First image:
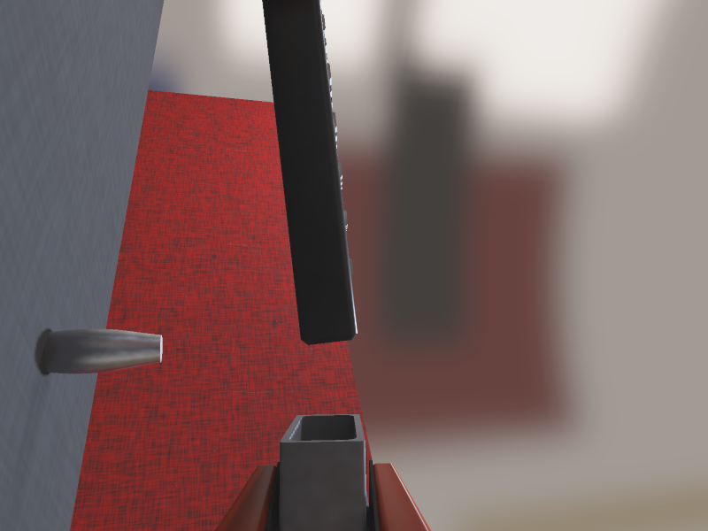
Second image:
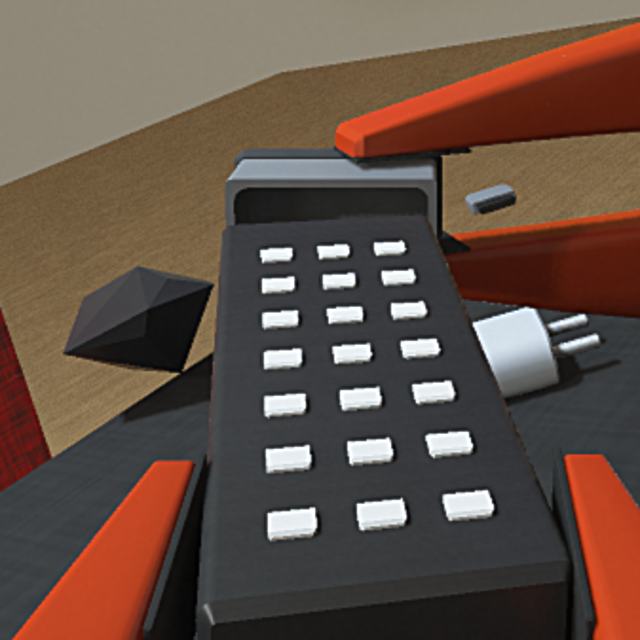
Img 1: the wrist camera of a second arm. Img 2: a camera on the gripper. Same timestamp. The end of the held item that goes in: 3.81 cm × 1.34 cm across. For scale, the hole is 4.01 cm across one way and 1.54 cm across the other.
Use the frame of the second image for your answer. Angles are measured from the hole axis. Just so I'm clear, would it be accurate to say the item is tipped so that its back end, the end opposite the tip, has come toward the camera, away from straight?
No
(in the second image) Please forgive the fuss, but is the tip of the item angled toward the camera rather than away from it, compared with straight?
Yes
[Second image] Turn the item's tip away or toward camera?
away
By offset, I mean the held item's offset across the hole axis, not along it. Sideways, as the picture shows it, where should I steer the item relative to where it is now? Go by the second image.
Further left
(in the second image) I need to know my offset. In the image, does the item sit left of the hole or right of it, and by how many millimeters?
Right of it, 0.7 mm
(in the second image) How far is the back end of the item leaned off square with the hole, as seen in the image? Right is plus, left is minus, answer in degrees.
10°
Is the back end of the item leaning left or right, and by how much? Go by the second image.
Right, 10°
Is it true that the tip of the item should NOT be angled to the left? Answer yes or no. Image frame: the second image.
yes
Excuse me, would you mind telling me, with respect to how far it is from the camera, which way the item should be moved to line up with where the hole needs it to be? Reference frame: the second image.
Farther from the camera
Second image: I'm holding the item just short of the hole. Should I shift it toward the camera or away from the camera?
I should shift it away from the camera.
